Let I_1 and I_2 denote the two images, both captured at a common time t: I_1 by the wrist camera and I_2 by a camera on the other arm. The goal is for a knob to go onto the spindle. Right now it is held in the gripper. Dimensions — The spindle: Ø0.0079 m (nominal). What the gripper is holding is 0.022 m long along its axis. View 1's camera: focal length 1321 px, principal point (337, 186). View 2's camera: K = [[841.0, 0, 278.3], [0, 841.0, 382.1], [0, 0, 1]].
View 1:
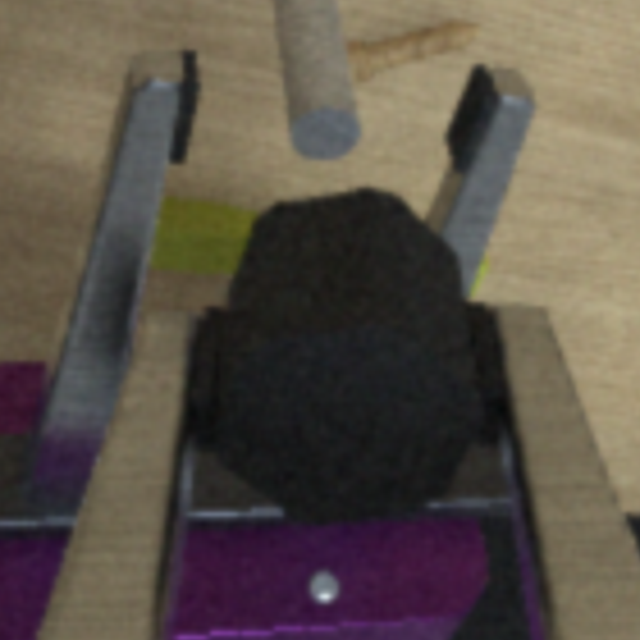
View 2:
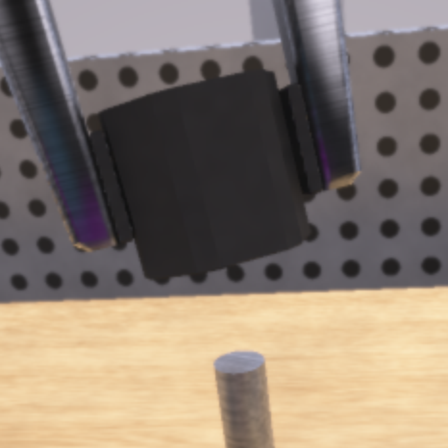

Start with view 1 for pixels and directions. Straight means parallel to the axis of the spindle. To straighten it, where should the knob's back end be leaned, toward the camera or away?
It should be leaned away from the camera.
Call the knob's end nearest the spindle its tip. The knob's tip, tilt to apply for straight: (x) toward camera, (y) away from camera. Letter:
x
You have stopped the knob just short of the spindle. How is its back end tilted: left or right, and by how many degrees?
Left, 4°
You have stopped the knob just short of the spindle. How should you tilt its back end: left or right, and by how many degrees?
Right, 4°
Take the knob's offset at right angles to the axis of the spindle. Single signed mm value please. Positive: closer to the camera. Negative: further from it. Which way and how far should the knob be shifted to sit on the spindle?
4.0
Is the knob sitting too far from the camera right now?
Yes
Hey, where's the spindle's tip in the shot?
(325, 135)
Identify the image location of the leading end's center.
(344, 282)
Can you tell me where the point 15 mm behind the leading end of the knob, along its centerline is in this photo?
(346, 377)
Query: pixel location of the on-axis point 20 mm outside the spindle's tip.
(346, 269)
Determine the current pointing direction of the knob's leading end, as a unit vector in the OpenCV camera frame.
[-0.01, -0.53, 0.85]
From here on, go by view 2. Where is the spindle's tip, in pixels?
(239, 361)
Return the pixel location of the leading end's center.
(229, 256)
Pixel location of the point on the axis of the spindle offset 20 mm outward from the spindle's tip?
(223, 235)
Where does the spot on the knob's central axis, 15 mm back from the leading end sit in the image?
(201, 147)
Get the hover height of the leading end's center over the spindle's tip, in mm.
18.2
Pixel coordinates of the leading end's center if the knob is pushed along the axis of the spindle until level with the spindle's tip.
(244, 372)
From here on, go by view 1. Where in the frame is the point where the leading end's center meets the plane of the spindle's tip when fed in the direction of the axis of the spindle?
(326, 161)
